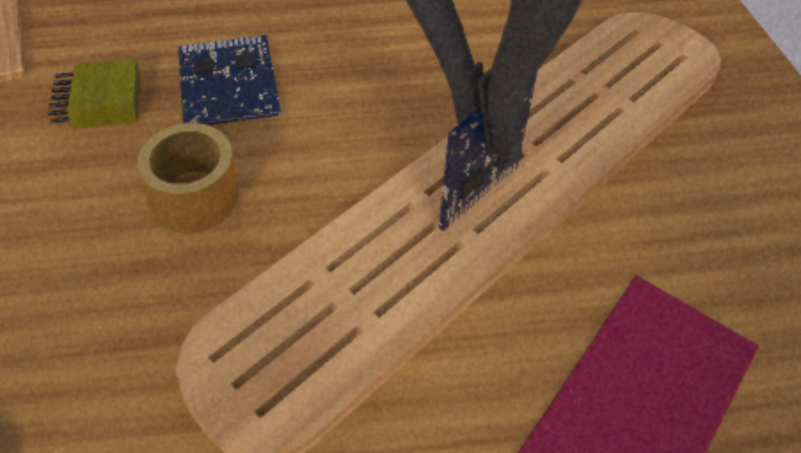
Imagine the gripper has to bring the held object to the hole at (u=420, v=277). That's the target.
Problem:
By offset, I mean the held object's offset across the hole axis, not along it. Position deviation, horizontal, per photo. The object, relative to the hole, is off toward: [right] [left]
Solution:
Right
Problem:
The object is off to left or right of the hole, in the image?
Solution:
Right
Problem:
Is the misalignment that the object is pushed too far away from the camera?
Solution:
Yes
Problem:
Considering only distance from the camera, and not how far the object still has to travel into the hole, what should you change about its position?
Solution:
Move it closer to the camera
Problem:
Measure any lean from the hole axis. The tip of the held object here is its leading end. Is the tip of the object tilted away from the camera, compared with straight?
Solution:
Yes
